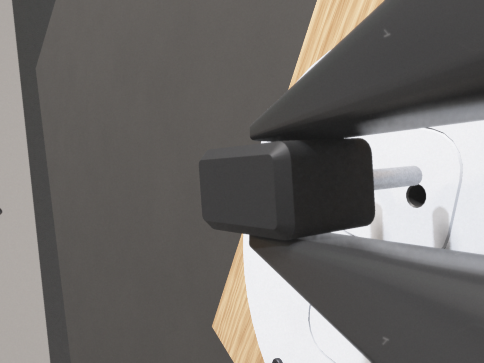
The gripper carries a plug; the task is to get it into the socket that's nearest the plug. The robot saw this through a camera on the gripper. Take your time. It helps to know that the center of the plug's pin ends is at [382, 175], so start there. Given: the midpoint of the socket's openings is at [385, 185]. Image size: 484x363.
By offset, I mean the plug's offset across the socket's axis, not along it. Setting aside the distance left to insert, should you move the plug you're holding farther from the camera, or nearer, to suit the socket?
Farther

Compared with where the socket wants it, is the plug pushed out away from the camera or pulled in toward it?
Pulled in

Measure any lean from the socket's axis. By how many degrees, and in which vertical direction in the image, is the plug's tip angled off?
4° up

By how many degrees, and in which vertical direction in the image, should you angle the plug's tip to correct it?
4° down

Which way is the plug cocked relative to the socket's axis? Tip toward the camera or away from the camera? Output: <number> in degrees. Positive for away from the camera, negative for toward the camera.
-1

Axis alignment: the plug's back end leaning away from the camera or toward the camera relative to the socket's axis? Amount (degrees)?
Away, 1 deg

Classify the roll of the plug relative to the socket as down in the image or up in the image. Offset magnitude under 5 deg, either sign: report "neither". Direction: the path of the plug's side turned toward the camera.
Up

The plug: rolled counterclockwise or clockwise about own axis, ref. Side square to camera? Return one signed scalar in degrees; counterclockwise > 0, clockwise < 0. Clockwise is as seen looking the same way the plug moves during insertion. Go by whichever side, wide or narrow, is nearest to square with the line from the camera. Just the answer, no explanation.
-4
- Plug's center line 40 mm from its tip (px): [239, 190]
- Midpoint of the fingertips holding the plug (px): [277, 185]
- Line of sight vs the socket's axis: 41 deg
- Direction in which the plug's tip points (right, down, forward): [0.84, -0.08, 0.53]
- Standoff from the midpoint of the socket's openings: 7.6 mm
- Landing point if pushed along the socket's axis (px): [403, 175]
